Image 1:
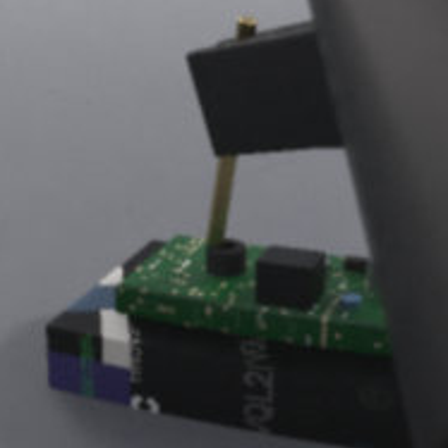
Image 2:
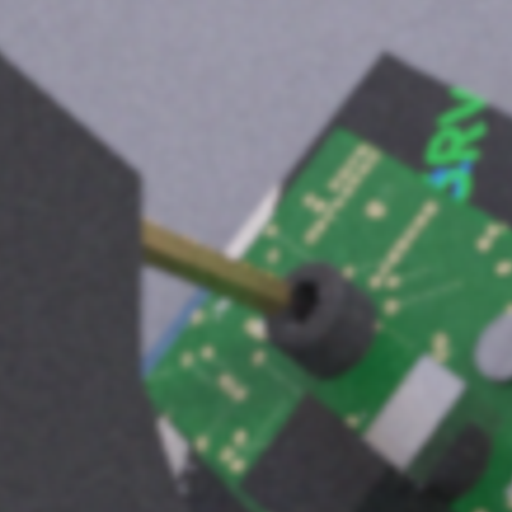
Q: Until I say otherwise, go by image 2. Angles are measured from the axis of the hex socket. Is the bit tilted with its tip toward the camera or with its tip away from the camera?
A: It's tilted 12° with its tip away from the camera.
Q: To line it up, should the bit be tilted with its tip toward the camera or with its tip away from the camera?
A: Tilt it 12° with its tip toward the camera.
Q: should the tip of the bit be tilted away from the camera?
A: no
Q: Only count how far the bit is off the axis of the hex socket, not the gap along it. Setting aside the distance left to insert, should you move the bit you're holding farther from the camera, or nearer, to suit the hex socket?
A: Nearer
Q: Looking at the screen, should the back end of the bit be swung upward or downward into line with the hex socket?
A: upward
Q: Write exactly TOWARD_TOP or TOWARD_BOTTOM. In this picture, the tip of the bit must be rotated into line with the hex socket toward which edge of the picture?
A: TOWARD_BOTTOM
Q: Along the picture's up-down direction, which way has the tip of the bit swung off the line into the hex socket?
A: Upward
